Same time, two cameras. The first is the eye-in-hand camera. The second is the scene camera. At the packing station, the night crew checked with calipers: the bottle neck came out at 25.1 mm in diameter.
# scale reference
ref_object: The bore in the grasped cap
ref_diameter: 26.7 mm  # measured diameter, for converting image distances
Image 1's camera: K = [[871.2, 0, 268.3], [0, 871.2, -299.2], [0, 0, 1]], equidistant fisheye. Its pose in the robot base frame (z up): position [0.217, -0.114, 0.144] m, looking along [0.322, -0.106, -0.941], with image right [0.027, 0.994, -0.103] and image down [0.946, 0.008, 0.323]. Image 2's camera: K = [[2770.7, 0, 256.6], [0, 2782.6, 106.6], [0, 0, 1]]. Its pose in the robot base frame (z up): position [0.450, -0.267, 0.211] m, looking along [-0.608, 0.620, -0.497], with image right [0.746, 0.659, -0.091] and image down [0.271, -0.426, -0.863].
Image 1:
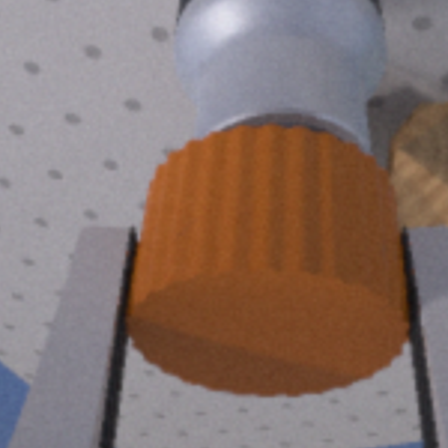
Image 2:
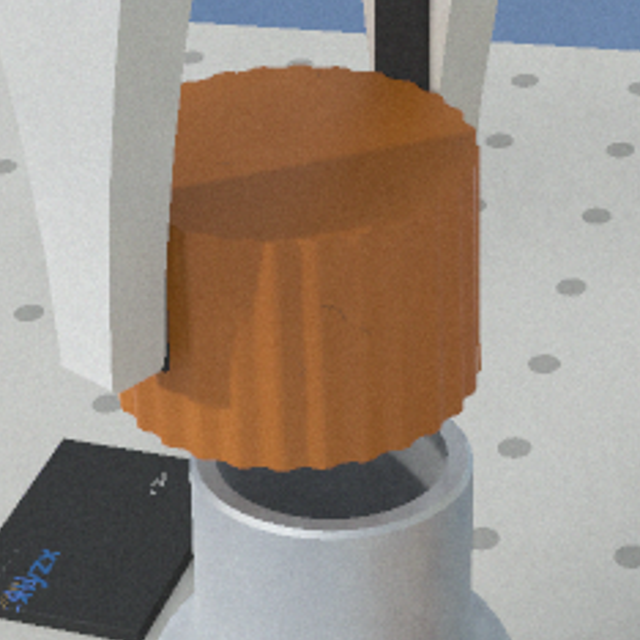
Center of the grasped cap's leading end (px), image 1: (271, 204)
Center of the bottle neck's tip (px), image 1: (282, 170)
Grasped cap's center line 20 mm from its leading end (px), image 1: (267, 332)
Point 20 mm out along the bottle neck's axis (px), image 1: (284, 286)
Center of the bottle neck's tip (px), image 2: (331, 453)
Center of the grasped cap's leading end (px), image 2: (296, 366)
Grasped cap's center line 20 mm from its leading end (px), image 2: (287, 163)
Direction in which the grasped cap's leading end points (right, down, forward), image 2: [0.04, 0.89, 0.45]
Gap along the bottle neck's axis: 8.5 mm
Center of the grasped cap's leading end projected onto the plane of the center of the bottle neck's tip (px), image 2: (297, 449)
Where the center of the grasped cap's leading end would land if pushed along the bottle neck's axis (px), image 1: (271, 158)
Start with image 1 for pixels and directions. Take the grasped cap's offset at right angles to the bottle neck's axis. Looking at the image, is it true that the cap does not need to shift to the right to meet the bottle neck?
No
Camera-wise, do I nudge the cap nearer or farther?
farther
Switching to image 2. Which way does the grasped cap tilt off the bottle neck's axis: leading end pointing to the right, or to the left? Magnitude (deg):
Right, 1.1°
